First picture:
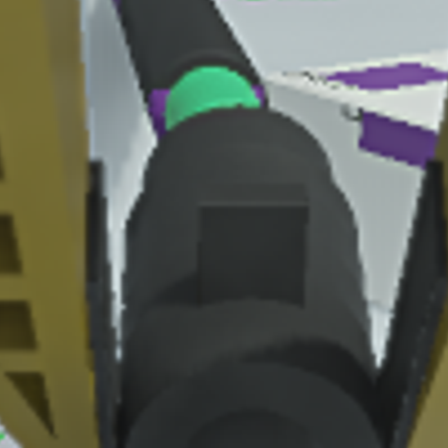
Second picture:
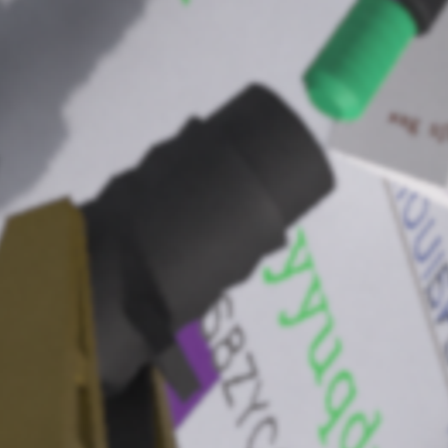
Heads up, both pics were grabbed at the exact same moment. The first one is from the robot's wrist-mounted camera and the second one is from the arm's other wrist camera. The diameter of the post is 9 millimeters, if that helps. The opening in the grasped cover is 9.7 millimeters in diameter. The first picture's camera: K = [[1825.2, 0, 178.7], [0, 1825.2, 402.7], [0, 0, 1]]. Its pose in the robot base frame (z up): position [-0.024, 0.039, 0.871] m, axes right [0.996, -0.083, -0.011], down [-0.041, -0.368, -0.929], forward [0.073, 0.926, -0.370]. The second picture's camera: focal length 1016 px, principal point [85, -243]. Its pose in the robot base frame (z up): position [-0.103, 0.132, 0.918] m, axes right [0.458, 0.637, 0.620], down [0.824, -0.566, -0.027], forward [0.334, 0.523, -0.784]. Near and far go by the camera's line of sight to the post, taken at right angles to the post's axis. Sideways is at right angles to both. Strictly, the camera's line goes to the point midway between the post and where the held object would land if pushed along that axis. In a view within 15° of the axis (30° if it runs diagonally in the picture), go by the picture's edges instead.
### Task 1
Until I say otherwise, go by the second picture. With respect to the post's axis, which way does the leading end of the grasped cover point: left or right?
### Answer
Right
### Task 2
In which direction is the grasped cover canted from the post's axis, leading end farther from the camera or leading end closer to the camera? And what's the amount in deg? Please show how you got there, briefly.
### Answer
If it were straight, the grasped cover would be seen about 66° from end-on
It's seen about 73° from end-on
Its rear end leans 73 - 66 = 7° farther from the camera, so its leading end points closer to the camera
Answer: 7 degrees closer
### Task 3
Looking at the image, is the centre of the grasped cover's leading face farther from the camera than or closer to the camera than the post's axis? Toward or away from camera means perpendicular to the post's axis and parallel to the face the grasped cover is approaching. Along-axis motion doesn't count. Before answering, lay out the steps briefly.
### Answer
The second picture: leading end at [292, 134], post at [324, 104]
The first picture: leading end at [237, 188], post at [229, 154]
Let g be the gap along the axis, d the offset away from the second picture's camera, and s the offset to the right in the second picture
s ≈ -1.1 mm
In the second picture it looks 5.6 mm out along the axis: 0.9 g + 0.44 d = 5.6
In the first picture it looks 2.9 mm out along the axis: 0.26 g + 0.88 d - 0.4 s = 2.9
Solving: g = 5.7 mm, d = 1.1 mm
Answer: Farther
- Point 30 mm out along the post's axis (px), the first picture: [274, 254]
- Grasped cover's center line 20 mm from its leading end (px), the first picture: [244, 320]
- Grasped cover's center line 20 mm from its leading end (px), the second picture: [171, 233]
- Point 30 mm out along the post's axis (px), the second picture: [191, 297]
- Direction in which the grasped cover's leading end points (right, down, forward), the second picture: [0.81, -0.48, 0.33]
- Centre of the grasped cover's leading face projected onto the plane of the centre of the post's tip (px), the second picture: [315, 102]
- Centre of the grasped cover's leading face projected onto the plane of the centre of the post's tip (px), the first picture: [230, 172]
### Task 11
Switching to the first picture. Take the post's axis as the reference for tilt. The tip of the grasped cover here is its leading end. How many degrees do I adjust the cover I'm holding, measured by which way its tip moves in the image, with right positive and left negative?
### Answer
-10°
